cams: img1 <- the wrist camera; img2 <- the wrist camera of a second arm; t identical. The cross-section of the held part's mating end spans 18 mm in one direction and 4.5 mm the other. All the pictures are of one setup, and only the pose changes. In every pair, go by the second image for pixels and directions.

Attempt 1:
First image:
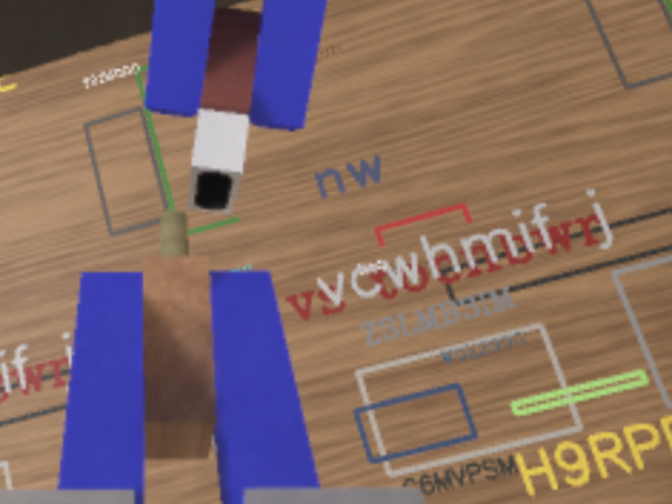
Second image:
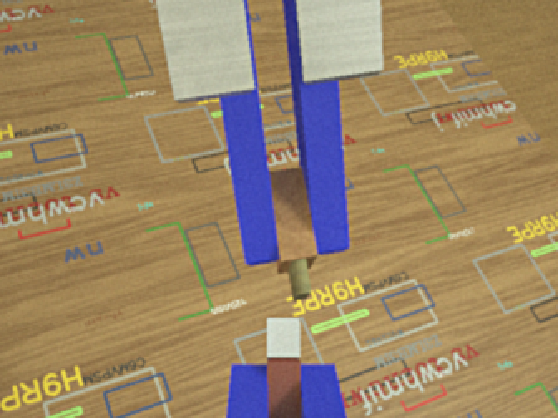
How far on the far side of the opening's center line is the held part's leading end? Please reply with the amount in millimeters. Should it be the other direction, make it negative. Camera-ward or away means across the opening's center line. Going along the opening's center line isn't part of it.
-1

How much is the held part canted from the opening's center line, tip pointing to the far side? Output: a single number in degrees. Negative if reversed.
12

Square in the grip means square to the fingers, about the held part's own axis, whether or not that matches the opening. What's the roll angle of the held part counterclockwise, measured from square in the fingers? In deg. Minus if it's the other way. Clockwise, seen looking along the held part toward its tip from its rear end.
0

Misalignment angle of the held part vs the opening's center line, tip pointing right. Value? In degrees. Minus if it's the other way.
9

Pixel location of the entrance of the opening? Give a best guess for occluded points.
(282, 328)

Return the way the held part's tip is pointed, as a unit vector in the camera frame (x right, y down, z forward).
[0.16, 0.98, -0.11]

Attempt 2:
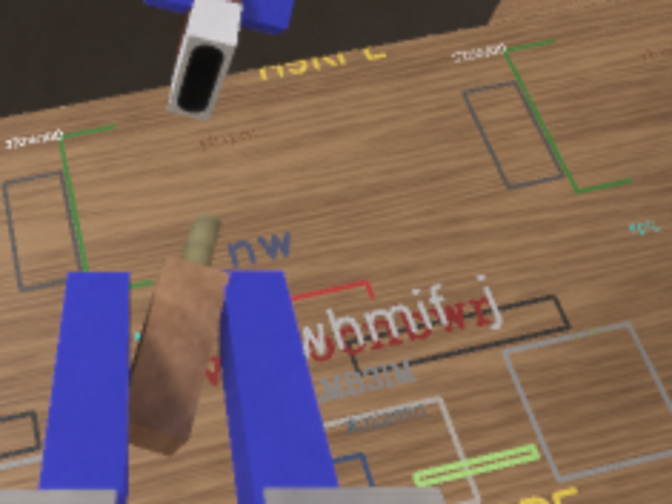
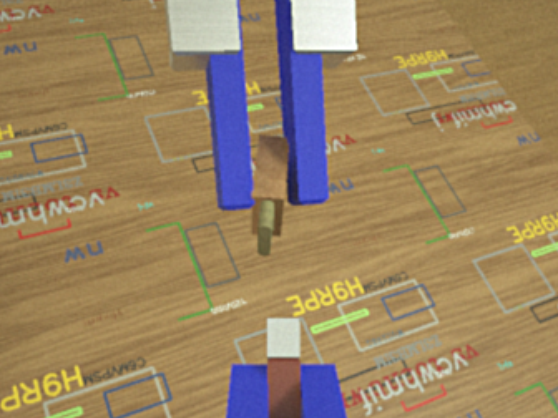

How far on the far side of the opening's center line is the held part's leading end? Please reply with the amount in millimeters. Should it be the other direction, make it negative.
4

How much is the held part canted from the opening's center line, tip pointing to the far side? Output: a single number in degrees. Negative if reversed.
-9

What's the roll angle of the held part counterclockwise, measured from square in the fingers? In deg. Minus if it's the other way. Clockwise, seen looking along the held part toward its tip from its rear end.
-6

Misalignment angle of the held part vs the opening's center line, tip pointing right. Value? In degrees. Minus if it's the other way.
-5

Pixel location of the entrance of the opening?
(282, 328)

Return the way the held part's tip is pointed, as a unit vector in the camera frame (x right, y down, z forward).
[-0.09, 0.89, -0.45]

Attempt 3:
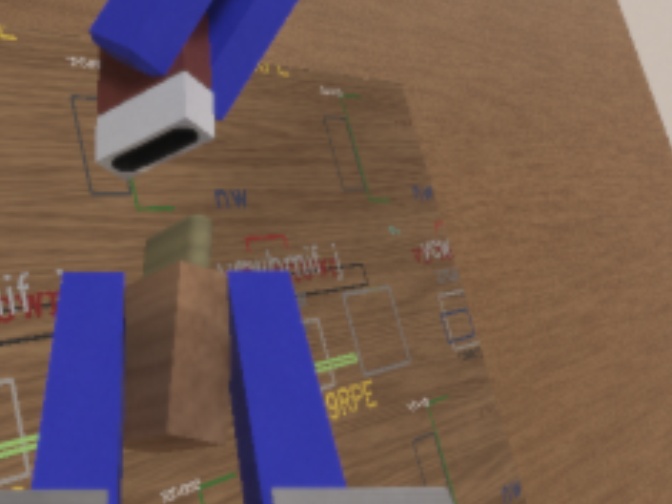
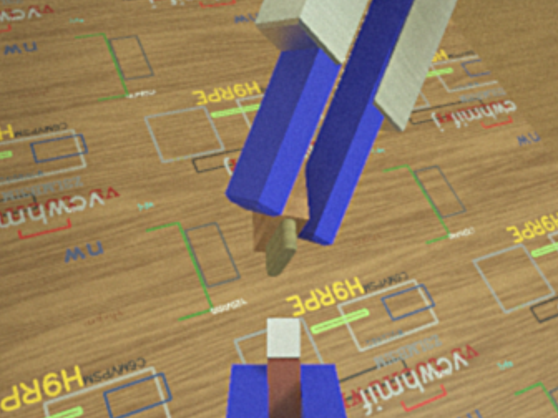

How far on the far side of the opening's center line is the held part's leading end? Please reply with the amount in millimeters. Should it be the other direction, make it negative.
-5

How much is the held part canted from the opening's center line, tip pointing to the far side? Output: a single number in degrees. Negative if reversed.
-9

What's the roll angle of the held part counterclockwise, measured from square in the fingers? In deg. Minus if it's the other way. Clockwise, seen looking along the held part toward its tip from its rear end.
-30

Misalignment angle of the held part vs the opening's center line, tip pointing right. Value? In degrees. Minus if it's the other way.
2

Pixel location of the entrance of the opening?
(282, 328)

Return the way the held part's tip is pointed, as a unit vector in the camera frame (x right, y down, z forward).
[0.03, 0.89, -0.45]

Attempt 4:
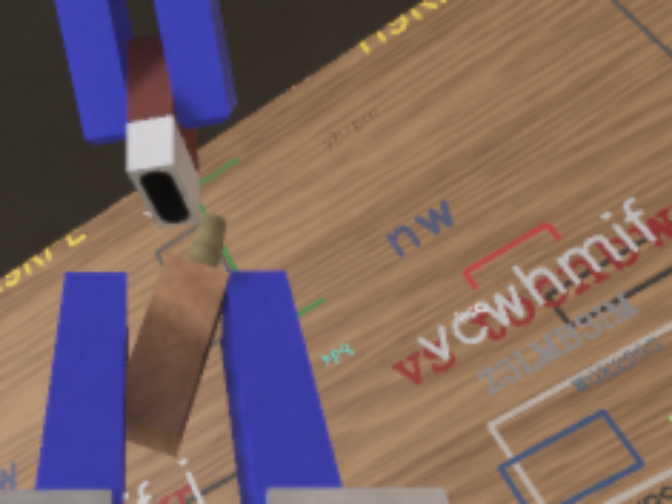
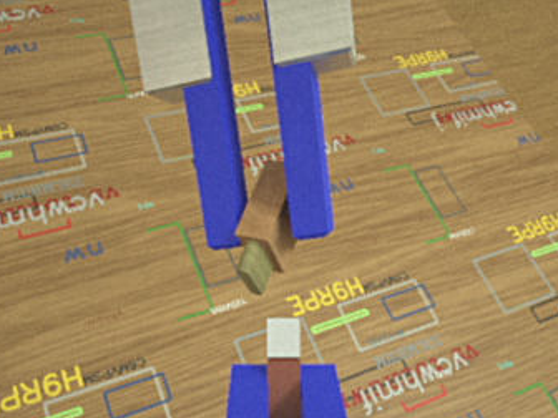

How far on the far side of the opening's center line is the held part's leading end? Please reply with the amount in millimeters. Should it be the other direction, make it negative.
-6

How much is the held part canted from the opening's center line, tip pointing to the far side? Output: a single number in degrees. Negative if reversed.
-1

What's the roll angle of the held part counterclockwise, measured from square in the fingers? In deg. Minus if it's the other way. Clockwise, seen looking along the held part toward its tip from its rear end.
1

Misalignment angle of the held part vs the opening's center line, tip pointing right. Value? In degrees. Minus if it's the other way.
-20

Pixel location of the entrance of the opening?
(282, 328)

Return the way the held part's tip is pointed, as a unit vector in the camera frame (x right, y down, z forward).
[-0.34, 0.89, -0.29]
